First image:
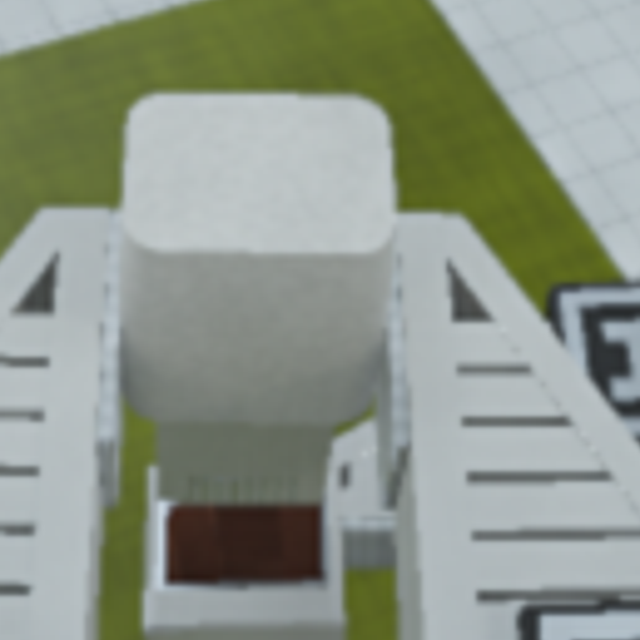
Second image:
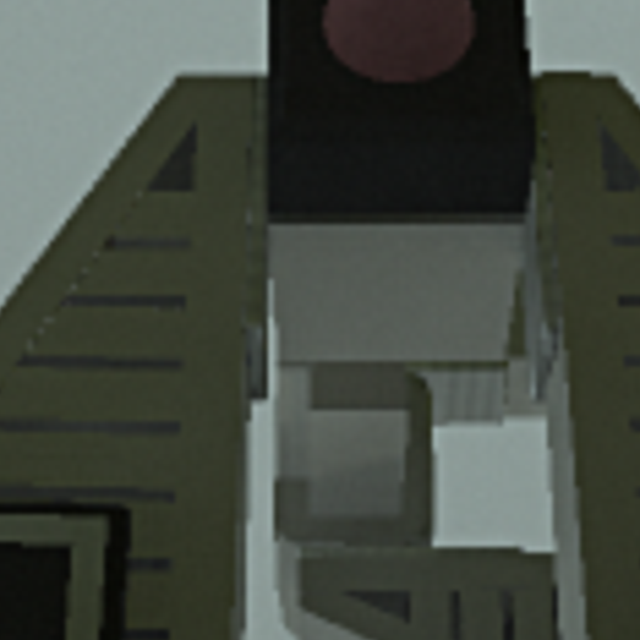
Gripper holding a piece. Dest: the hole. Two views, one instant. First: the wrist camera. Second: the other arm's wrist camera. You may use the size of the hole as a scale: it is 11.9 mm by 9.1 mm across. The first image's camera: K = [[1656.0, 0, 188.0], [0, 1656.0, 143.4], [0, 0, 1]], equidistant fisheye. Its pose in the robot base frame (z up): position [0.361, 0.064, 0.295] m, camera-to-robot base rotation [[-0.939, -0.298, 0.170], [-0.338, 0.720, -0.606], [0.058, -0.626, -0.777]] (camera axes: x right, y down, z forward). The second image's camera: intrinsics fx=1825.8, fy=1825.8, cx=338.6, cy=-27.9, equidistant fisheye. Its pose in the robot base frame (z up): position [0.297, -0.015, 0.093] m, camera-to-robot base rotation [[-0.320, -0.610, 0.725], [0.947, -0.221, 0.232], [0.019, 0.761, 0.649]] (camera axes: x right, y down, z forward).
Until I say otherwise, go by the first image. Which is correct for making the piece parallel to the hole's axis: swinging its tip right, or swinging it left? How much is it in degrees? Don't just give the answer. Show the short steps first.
Tip at (240, 464)
30 mm back along its center line: (257, 200)
If it were straight, that would be at (205, 205)
The difference has a component of 52.3 px right
At about 17.79 px/mm, that's 52.3 / 17.79 = 2.9 mm
Its tail end leans asin(2.9 / 30) = 6° that way, so its tip points left
Final answer: 6° right
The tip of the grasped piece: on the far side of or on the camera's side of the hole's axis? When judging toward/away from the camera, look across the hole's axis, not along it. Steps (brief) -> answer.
The first image: tip at (240, 464), hole at (243, 542)
The second image: tip at (358, 336), hole at (388, 264)
Let g be the gap along the axis, d the offset away from the first image's camera, and s the offset to the right in the first image
s ≈ 0.6 mm
In the first image it looks 5.5 mm out along the axis: 0.45 g + 0.9 d = 5.5
In the second image it looks 5.0 mm out along the axis: 0.53 g - 0.06 d + 0.85 s = 5.0
Solving: g = 8.7 mm, d = 1.8 mm
Final answer: far side
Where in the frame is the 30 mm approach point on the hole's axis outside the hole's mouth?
(210, 320)
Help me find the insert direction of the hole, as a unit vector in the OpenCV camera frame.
[0.09, 0.64, 0.76]
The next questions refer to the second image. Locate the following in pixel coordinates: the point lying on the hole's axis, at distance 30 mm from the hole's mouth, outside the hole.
(380, 465)
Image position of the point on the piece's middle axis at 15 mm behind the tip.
(354, 451)
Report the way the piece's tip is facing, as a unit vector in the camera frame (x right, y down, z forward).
[0.01, -0.73, -0.69]
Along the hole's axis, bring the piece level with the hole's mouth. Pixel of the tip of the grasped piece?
(359, 269)
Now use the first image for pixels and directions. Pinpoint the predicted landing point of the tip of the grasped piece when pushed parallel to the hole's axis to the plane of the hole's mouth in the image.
(248, 520)
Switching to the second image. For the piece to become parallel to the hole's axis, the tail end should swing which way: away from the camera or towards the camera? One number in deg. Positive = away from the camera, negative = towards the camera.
6
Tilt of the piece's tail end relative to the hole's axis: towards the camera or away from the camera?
towards
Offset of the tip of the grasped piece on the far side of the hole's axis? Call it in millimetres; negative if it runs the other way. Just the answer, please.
-0.4
